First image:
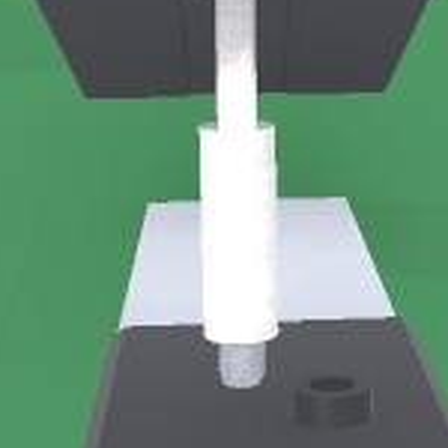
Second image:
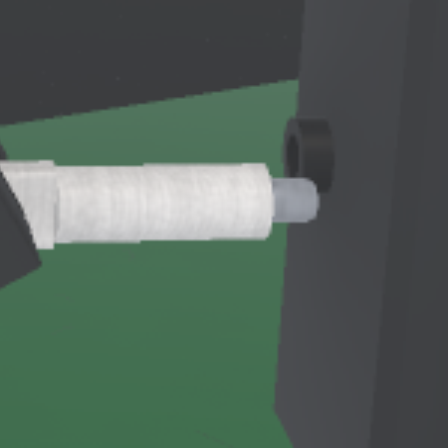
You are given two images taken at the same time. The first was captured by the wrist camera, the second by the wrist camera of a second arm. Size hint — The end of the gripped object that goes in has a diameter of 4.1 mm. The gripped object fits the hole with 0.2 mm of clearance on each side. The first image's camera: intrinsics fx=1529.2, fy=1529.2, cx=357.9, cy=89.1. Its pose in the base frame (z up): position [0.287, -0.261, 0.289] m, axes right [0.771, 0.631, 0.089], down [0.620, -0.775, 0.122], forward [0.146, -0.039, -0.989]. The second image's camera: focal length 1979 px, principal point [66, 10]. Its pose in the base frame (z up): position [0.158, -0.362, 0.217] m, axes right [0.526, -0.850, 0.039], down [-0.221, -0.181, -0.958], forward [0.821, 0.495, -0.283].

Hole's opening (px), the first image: [331, 384]
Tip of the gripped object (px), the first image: [242, 382]
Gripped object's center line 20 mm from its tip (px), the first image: [238, 171]
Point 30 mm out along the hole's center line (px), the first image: [327, 65]
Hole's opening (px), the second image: [292, 156]
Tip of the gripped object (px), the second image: [312, 200]
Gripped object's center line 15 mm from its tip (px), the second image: [153, 202]
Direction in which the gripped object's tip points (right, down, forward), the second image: [0.99, 0.00, 0.15]
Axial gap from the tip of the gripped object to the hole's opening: 0.2 mm
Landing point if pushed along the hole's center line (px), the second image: [314, 200]
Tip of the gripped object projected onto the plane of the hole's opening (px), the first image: [242, 383]
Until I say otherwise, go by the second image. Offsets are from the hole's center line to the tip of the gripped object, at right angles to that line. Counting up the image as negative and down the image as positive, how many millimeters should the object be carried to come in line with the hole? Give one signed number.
-4.1 mm
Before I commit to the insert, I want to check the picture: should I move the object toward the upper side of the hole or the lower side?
Move it toward the upper side in the picture.
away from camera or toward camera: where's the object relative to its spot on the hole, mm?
toward camera, 7.3 mm
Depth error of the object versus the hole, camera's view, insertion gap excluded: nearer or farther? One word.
nearer
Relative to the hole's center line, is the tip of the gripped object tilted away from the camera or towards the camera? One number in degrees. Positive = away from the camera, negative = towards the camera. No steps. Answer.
0.0
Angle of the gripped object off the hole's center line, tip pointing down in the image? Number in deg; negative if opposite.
0.0
